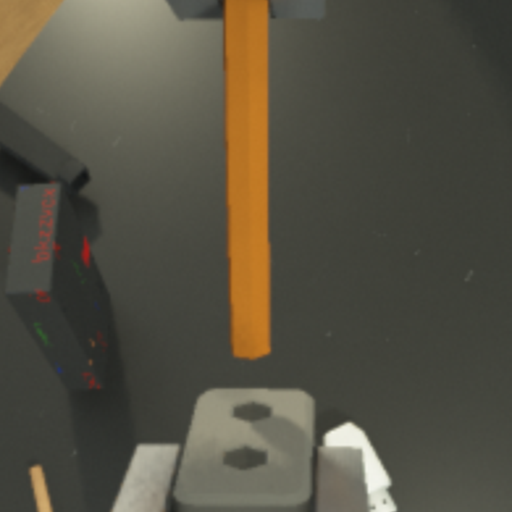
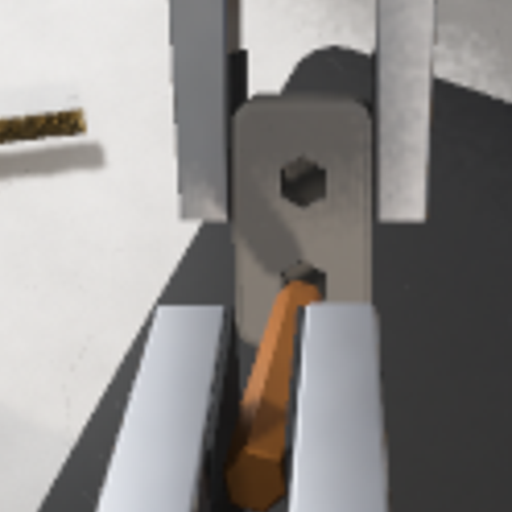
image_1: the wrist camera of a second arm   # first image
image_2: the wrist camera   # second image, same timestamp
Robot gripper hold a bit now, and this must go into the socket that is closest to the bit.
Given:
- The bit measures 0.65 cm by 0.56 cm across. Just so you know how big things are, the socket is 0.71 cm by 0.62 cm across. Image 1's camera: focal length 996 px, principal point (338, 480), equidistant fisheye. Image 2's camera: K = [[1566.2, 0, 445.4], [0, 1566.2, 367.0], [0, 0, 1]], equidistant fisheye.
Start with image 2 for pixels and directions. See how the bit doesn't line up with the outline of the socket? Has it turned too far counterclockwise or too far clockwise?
counterclockwise
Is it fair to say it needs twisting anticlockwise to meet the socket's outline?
No
